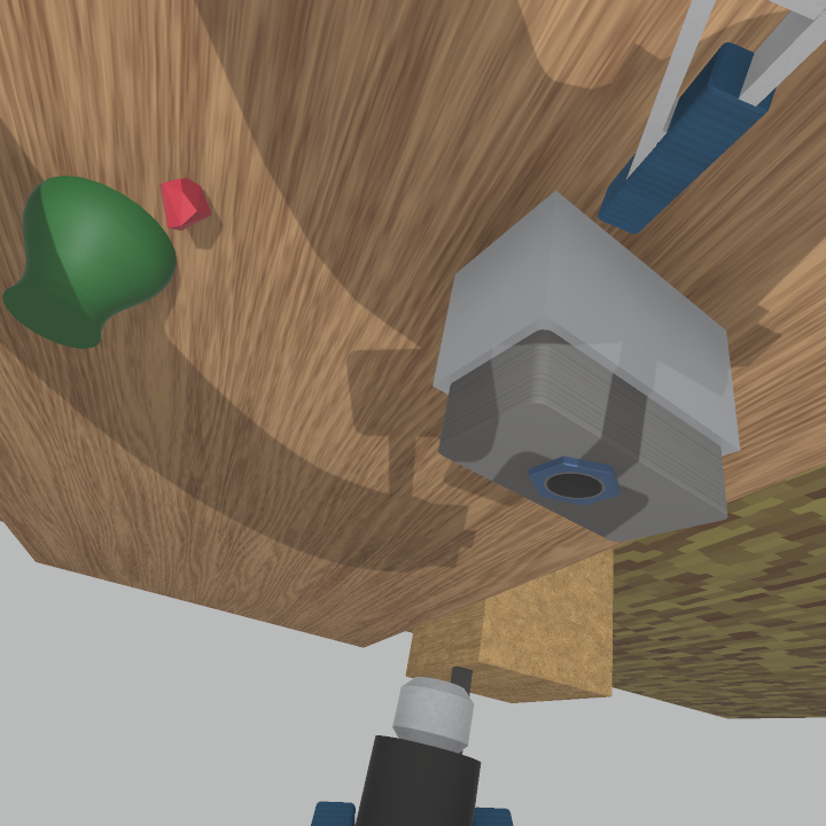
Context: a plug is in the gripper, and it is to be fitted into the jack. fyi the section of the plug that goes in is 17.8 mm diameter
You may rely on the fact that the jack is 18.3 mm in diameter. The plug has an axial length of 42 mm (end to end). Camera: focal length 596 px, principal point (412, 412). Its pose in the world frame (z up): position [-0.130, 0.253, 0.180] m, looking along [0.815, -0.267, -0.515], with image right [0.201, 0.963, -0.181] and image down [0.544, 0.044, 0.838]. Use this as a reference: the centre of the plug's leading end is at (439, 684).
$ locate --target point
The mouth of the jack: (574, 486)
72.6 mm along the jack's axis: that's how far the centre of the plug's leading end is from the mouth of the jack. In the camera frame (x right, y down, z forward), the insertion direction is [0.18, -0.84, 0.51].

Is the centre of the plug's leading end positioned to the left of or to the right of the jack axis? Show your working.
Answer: Tip at (439, 684), jack at (574, 486)
Gap along the axis ≈ 72.6 mm
Pushed straight in, it lands at (477, 427)
Its miss has a component of 101.5 px to the left
Scale that way ≈ 3.18 px/mm
Offset = 101.5 / 3.18 = 31.9 mm
Final answer: Left

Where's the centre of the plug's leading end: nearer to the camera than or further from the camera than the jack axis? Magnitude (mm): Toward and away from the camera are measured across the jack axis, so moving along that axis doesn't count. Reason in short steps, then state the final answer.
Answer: Tip at (439, 684), jack at (574, 486)
Gap along the axis ≈ 72.6 mm
Pushed straight in, it lands at (477, 427)
Its miss has a component of 47.8 px nearer to the camera
Scale that way ≈ 1.49 px/mm
Offset = 47.8 / 1.49 = 32.1 mm
Final answer: Nearer, 32.1 mm

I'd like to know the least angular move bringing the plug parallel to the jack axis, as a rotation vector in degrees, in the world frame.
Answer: [-2, 2, 0]

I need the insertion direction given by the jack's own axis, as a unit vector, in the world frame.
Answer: [0.00, 0.00, -1.00]

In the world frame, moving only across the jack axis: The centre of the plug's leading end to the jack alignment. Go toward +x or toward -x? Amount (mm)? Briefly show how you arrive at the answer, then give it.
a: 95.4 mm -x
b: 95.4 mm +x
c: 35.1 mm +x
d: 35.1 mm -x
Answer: Move to the right ≈ 31.9 mm, along [0.09, 1.00, 0.00]
Move further from the camera ≈ 32.2 mm, along [1.00, -0.09, 0.00]
x: 31.9 × 0.09 + 32.2 × 1.0 = 35.1 mm
Final answer: c

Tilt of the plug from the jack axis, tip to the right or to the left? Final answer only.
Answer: Right

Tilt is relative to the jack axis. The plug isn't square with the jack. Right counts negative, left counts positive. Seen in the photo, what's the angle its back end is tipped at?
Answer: 2°

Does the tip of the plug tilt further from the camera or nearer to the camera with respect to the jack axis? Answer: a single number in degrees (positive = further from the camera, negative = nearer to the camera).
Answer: 2
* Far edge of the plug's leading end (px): (441, 689)
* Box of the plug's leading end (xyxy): [414, 676, 464, 691]
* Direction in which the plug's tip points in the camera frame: [0.22, -0.82, 0.54]
